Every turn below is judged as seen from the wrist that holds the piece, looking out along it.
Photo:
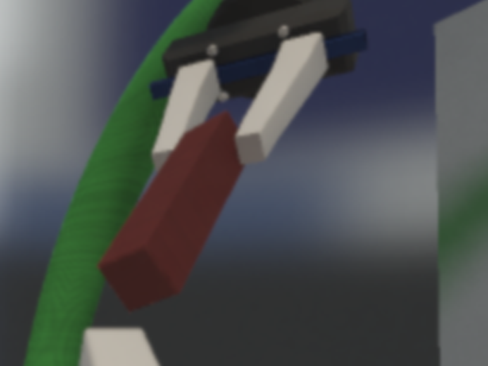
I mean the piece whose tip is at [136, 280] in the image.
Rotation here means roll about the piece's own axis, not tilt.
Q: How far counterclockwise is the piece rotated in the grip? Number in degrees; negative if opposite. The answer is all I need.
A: -17
